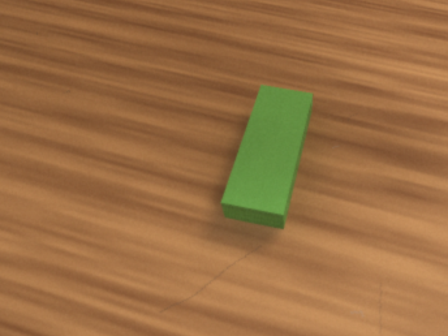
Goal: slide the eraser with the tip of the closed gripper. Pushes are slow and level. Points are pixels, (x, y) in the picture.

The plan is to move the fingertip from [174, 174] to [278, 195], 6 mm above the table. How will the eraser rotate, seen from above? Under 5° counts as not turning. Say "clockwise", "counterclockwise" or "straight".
counterclockwise
